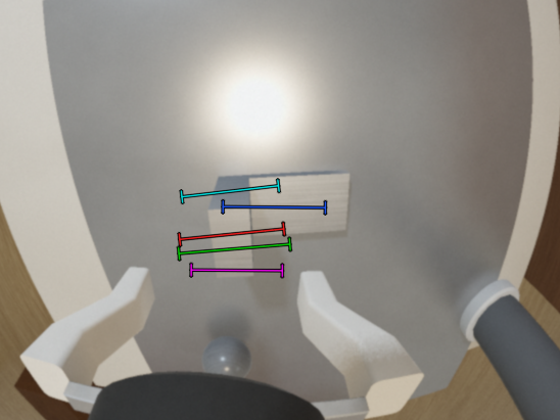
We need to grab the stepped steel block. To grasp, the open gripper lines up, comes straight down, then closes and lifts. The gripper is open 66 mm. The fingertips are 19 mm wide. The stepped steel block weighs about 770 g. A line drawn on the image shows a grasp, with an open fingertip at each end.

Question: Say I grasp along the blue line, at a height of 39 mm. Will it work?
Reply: No
